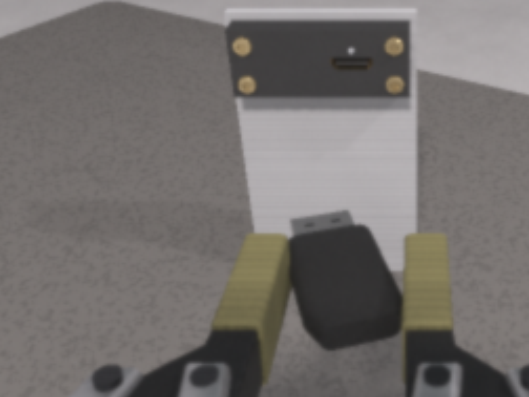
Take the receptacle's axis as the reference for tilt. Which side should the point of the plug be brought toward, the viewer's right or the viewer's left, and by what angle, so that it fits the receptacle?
The viewer's right, 16°
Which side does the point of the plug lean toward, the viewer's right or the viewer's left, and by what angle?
The viewer's left, 16°
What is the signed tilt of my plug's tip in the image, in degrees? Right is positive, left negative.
-16°
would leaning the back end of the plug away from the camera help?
yes
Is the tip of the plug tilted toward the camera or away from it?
away
